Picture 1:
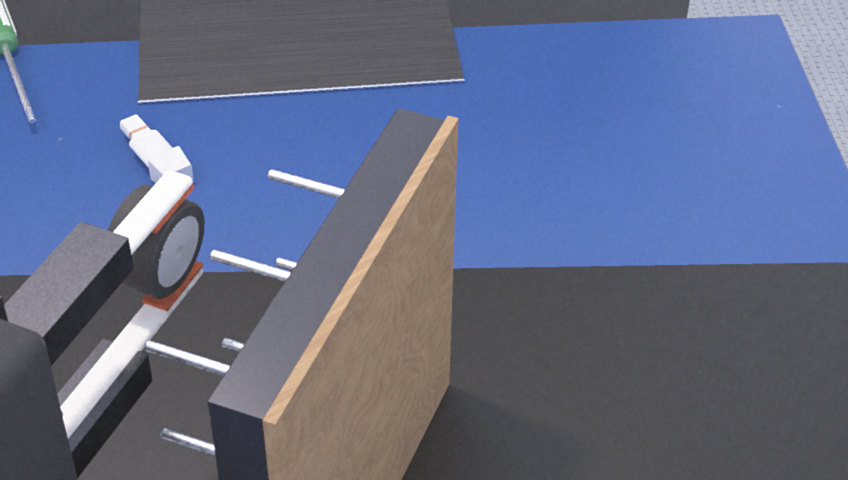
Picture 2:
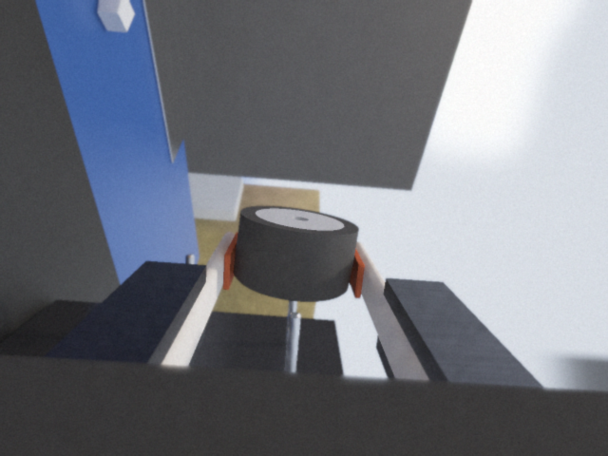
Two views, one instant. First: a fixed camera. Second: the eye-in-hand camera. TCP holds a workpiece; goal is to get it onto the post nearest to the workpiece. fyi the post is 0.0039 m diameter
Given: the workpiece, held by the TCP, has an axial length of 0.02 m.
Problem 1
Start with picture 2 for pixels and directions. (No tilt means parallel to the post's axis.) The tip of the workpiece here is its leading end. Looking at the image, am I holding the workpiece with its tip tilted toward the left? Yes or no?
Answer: Yes
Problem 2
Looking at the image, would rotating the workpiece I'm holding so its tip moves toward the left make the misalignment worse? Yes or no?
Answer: Yes
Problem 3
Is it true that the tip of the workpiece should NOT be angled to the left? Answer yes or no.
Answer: yes
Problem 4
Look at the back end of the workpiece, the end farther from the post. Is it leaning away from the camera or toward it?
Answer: Away
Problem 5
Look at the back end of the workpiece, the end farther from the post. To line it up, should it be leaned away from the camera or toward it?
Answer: Toward it
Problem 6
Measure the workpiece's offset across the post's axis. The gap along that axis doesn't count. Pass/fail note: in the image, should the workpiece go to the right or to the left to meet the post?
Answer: To the right
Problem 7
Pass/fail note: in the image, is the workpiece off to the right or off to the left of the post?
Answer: Off to the left
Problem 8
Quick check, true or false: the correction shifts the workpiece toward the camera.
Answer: False
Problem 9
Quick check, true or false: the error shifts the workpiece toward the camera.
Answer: True
